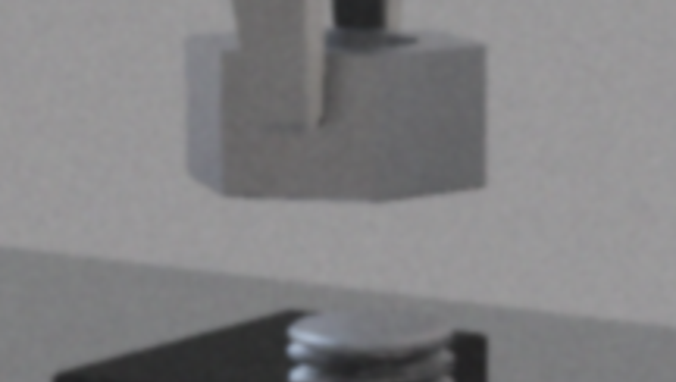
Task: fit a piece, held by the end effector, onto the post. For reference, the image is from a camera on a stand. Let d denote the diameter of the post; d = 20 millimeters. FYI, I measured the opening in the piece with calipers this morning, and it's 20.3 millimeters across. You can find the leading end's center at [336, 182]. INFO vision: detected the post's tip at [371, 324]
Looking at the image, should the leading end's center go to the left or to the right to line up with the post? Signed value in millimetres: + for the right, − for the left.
+4
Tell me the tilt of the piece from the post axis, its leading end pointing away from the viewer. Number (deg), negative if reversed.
-1
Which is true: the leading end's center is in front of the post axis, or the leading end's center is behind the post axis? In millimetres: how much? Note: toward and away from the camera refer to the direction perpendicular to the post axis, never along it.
12 mm behind
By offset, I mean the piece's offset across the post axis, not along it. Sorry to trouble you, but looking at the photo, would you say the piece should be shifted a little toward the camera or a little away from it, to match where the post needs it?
toward
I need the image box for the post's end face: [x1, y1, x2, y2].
[294, 309, 447, 339]
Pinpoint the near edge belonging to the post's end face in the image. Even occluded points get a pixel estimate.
[372, 339]
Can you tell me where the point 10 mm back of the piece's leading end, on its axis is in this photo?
[335, 98]
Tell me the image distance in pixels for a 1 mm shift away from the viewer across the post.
1.7
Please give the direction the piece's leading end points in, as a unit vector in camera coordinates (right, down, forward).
[-0.02, 0.98, 0.21]
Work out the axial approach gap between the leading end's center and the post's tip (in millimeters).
15
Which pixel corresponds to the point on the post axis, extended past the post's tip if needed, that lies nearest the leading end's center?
[367, 197]
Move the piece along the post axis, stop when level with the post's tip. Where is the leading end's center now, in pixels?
[339, 305]
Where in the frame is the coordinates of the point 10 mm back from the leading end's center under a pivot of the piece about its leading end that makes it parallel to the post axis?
[333, 99]
